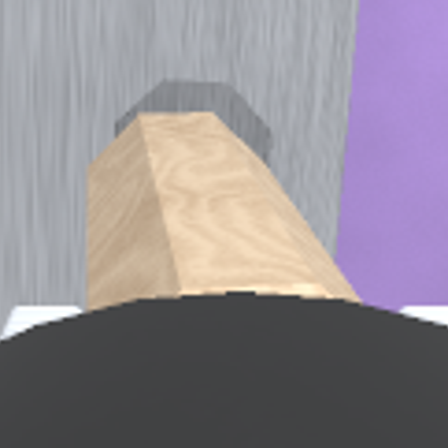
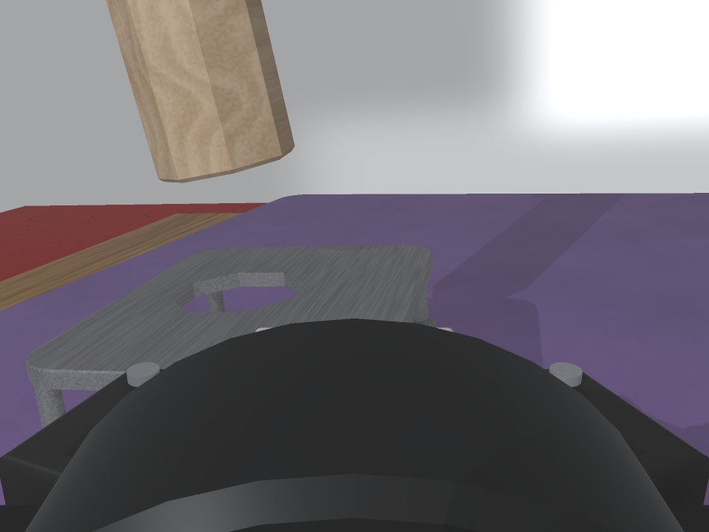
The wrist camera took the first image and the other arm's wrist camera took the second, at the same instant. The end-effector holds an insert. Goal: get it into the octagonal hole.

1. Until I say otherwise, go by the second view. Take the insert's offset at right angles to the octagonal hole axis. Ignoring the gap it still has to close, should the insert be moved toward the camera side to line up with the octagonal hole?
No
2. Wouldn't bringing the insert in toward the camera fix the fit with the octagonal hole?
No
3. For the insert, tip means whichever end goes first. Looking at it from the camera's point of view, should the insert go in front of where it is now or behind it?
behind
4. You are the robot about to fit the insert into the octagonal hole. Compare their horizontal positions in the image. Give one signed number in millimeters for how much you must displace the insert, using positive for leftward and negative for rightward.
+1.2 mm
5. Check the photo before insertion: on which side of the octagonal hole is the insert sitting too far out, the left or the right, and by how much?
The right, 1.2 mm
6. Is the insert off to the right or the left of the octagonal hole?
It's off to the right.
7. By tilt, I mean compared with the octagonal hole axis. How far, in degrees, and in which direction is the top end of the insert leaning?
8° to the left
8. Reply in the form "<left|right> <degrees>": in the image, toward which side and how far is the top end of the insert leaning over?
left 8
